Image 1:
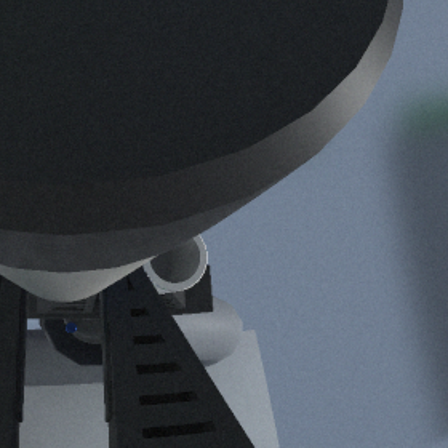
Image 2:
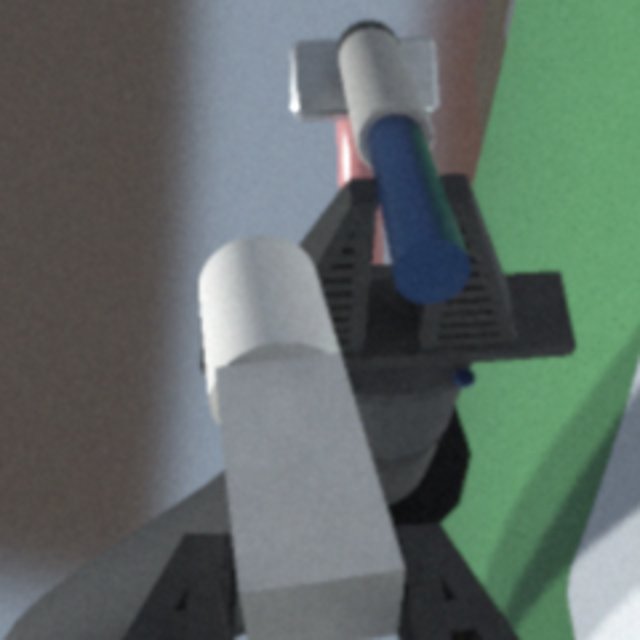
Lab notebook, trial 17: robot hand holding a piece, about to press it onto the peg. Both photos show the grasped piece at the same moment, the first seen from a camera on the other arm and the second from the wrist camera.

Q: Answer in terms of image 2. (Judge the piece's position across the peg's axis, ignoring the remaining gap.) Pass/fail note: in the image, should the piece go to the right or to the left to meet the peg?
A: To the right
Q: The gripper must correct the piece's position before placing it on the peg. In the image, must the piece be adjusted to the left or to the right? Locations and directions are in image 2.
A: To the right
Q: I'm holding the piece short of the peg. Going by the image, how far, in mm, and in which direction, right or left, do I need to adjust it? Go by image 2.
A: 26 mm, right
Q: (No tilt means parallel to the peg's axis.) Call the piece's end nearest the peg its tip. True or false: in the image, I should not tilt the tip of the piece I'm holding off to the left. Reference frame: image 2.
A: True
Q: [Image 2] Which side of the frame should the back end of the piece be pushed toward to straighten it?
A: Left
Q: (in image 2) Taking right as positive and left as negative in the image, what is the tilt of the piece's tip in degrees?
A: -7°
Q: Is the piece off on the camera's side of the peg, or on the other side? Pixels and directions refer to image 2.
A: the camera's side
